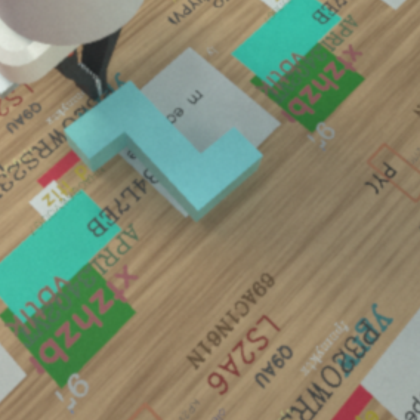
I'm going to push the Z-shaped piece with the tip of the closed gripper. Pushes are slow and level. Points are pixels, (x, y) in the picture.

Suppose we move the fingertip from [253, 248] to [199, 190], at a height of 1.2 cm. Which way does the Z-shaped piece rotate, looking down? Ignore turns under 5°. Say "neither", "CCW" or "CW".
neither
